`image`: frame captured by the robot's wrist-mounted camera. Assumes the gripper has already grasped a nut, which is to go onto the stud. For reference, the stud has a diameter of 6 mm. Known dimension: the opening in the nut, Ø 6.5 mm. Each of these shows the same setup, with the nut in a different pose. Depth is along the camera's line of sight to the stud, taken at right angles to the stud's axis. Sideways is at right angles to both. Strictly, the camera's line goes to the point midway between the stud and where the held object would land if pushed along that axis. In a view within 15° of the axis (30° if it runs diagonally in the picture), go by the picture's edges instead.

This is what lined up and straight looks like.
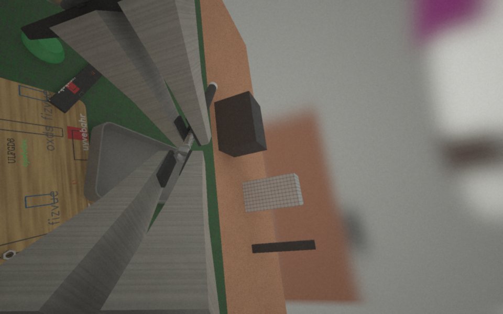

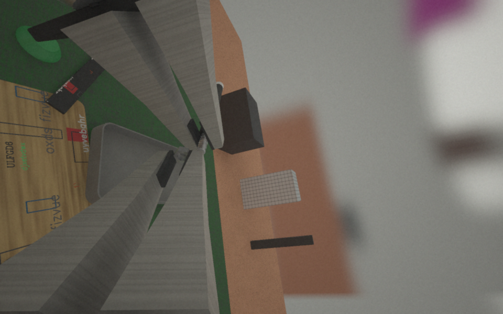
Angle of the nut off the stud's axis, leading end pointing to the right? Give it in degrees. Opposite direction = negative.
0
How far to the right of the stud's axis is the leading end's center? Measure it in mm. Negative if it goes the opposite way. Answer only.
-10
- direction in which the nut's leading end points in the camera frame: [-0.03, -0.63, 0.78]

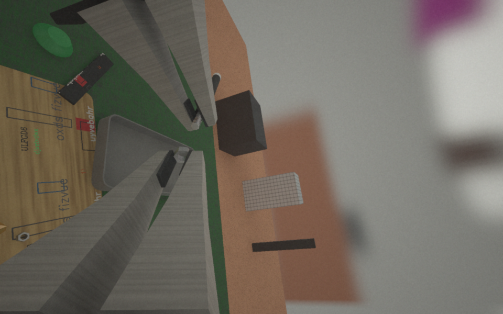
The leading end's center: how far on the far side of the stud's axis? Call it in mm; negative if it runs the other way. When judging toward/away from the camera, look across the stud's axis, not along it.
7
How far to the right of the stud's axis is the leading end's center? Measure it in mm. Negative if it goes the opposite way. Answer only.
0
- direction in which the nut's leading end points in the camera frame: [-0.22, -0.59, 0.78]

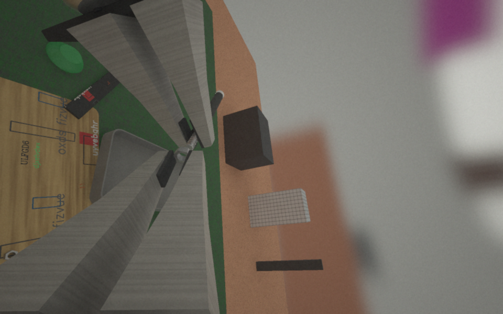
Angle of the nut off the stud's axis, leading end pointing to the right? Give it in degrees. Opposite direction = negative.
-4
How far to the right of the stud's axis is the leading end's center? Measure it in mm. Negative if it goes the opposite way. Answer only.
-1
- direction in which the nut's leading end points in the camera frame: [-0.01, -0.61, 0.79]

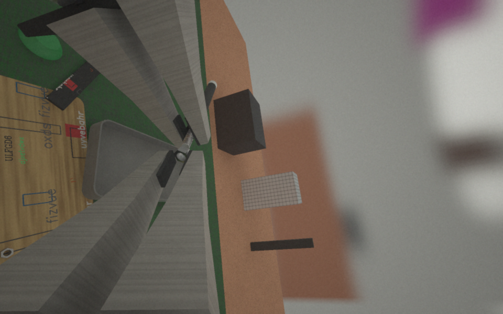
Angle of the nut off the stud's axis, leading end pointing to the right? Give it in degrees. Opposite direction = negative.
14
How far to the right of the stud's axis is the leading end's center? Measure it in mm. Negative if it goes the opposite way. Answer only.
1
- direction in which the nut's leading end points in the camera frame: [0.27, -0.59, 0.76]

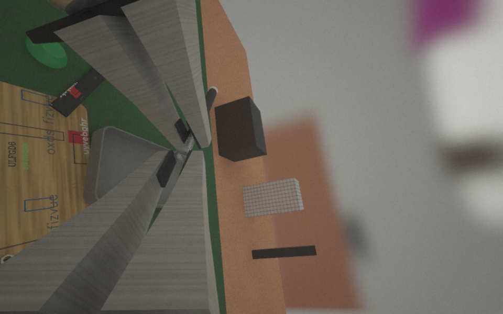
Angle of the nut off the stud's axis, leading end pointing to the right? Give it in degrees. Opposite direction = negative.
1
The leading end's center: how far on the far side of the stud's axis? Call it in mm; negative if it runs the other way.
-1
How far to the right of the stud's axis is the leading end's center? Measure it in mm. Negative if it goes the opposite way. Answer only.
-1
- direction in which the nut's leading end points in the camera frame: [-0.01, -0.57, 0.82]

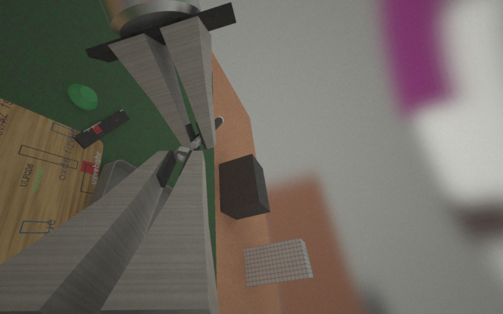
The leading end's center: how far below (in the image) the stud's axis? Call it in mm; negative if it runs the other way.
-2
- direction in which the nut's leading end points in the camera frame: [-0.01, -0.61, 0.79]

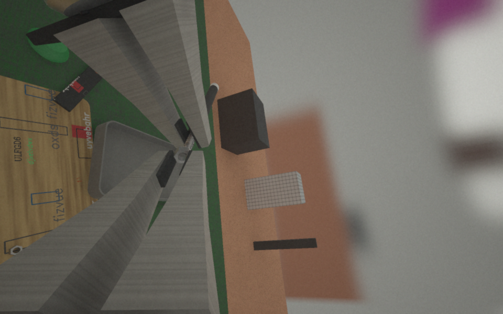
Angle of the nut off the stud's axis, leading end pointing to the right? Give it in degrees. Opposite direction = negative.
-14
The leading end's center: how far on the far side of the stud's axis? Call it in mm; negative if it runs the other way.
-2
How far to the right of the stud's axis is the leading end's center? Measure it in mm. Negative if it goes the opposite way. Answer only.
-2
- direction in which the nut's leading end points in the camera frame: [-0.31, -0.54, 0.78]
